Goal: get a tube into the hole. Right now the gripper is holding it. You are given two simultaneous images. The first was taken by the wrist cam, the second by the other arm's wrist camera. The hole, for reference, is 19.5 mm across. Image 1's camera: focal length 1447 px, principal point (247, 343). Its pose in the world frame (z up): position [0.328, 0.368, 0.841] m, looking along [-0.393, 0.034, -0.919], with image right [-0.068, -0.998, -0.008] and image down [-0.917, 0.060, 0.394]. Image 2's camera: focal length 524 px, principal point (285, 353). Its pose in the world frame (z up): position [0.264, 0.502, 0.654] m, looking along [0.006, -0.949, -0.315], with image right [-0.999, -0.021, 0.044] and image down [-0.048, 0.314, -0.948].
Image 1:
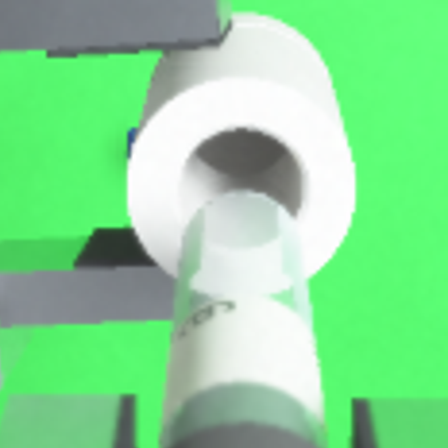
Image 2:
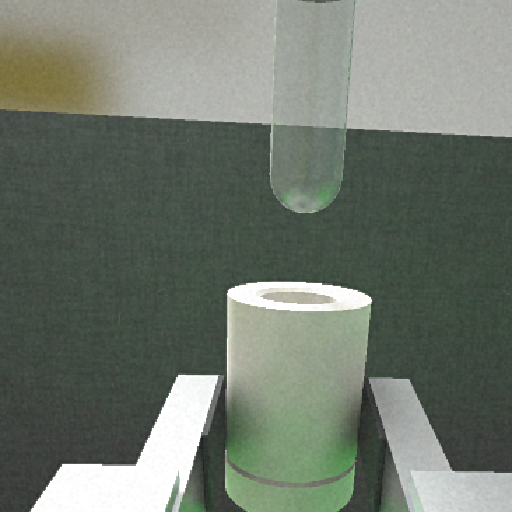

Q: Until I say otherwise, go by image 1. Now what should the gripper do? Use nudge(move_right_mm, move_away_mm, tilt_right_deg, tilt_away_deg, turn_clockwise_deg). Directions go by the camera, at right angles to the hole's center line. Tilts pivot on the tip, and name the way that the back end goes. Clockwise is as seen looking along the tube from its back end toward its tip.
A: nudge(0.0, 0.0, 0, 0, 0)

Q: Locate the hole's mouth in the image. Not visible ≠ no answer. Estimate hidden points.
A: (241, 191)

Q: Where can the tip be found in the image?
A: (241, 233)

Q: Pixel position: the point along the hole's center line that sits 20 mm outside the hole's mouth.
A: (241, 234)

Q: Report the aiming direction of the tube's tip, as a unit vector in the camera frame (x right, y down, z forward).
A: [-0.01, -0.40, 0.92]

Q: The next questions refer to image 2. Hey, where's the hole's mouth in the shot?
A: (299, 294)

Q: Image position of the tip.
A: (303, 212)

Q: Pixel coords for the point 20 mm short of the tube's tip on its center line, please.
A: (309, 120)

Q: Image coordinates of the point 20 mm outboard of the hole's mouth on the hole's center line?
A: (304, 210)

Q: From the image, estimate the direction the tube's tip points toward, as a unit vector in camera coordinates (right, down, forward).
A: [-0.05, 0.95, 0.30]

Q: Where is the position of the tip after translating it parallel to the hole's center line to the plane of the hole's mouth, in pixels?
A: (299, 294)

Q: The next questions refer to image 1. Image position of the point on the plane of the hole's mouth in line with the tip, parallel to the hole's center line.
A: (241, 191)
